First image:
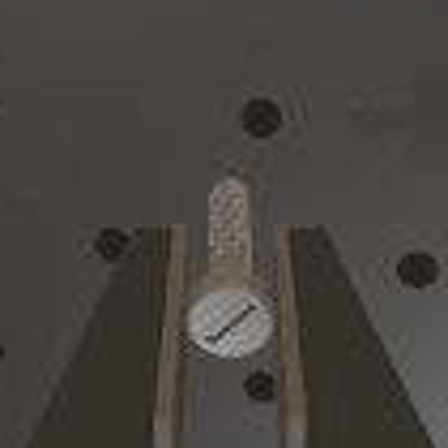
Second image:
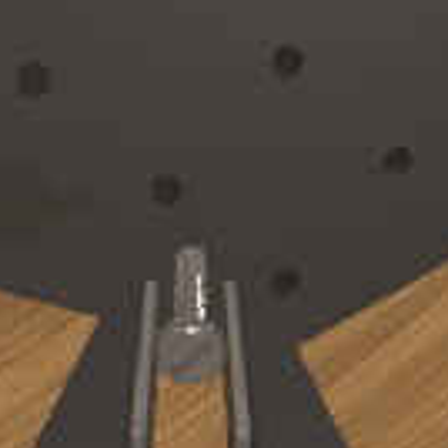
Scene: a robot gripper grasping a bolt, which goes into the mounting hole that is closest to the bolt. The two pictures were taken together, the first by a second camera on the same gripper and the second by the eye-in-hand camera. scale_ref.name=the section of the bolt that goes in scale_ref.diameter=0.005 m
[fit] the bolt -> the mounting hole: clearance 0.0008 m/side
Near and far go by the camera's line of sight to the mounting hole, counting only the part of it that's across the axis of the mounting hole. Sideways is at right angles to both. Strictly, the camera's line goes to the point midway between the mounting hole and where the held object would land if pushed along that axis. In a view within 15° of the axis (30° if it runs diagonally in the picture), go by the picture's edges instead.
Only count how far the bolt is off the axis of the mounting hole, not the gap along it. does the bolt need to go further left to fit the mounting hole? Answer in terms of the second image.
no
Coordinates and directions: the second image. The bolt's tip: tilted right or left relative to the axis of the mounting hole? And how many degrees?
right, 11.3 deg
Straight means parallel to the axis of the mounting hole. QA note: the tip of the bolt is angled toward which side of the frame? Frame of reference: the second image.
Right
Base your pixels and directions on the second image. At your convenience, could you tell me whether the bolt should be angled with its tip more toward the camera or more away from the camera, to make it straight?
Toward
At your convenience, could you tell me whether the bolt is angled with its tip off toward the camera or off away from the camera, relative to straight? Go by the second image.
Away
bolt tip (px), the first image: (230, 195)
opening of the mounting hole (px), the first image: (260, 118)
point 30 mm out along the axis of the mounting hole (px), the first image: (212, 195)
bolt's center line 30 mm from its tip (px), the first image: (230, 314)
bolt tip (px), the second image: (190, 258)
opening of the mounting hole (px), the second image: (166, 191)
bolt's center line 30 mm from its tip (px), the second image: (190, 351)
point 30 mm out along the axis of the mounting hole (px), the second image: (204, 259)
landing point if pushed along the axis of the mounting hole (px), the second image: (155, 191)
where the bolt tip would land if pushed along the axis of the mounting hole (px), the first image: (274, 119)
